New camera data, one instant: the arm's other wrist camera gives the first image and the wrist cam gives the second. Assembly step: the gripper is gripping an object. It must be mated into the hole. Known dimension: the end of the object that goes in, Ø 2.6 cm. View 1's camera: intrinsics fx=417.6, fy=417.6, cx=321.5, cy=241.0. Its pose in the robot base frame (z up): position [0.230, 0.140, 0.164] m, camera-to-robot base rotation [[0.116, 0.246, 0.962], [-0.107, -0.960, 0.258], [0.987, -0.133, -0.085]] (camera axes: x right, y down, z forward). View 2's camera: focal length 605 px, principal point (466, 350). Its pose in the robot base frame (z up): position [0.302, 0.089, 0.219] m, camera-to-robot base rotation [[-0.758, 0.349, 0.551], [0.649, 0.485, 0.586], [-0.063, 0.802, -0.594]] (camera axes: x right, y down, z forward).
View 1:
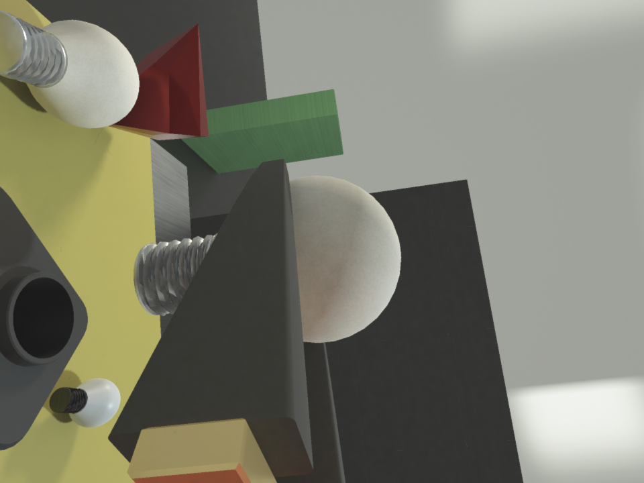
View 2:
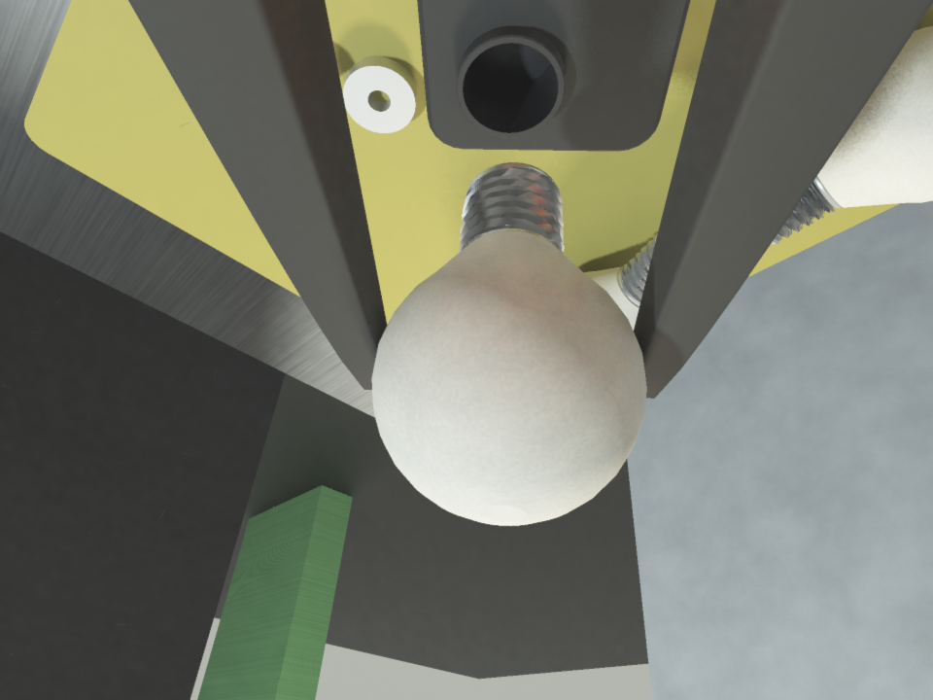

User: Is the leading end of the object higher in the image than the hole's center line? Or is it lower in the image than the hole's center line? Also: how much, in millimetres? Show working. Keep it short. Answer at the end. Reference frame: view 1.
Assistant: Leading end at (151, 279), hole at (46, 317)
Gap along the axis ≈ 34.5 mm
Pushed straight in, it lands at (59, 291)
Its miss has a component of 23.4 px toward the top of the picture
Scale that way ≈ 2.9 px/mm
Offset = 23.4 / 2.9 = 8.1 mm
=> 8.1 mm higher

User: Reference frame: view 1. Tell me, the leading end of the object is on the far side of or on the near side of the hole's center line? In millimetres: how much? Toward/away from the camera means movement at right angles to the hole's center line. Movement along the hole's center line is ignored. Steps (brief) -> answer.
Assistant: View 1: leading end at (151, 279), hole at (46, 317)
View 2: leading end at (512, 200), hole at (510, 90)
Let g be the gap along the axis, d the offset away from view 1's camera, and s the offset downward in view 1
s ≈ -8.1 mm
In view 1 it looks 31.2 mm out along the axis: 0.78 g + 0.63 d + 0.02 s = 31.2
In view 2 it looks 1.6 mm across the axis (right is positive): -0.64 d - 0.77 s = 1.6
Solving: g = 34.4 mm, d = 7.2 mm
=> 7.2 mm to the far side

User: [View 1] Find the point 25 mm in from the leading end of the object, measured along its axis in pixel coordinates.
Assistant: (221, 270)

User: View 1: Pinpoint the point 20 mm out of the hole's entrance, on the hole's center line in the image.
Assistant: (102, 310)

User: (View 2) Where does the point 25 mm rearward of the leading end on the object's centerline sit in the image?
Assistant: (510, 269)

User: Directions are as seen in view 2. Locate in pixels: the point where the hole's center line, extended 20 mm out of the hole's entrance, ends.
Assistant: (508, 132)

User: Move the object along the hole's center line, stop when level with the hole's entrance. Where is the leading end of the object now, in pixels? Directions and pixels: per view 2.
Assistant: (514, 124)

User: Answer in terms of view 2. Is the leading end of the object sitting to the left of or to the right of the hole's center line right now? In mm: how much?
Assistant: 1.6 mm right

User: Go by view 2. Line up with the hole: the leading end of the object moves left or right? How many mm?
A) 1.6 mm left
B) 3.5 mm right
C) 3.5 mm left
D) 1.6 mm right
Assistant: A
